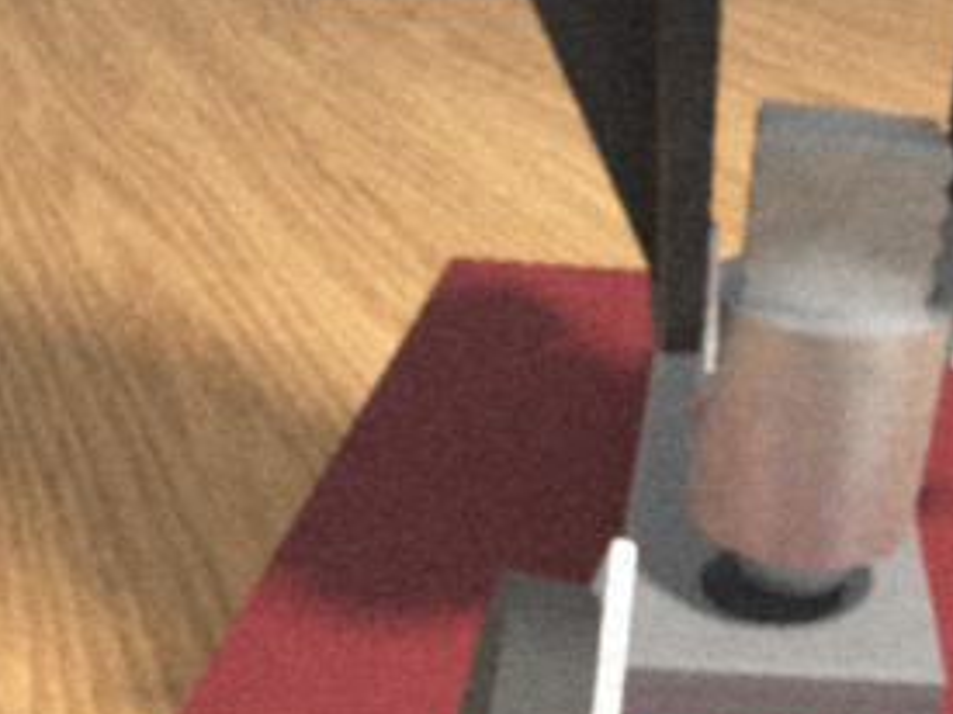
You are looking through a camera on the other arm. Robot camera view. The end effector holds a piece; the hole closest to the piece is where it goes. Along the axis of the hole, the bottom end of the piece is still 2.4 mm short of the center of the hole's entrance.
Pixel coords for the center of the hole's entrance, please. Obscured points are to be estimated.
(772,583)
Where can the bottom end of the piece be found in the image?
(791,568)
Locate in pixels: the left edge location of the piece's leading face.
(740,561)
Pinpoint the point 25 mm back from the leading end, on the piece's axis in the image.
(816,390)
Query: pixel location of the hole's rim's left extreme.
(699,576)
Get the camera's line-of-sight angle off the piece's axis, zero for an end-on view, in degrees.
59
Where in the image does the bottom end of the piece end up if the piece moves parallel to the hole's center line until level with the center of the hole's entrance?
(789,583)
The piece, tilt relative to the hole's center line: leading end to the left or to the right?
left
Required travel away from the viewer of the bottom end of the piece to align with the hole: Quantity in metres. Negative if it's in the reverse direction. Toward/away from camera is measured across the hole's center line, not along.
-0.0004
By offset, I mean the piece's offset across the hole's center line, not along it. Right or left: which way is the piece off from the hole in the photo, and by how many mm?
Right, 2.2 mm
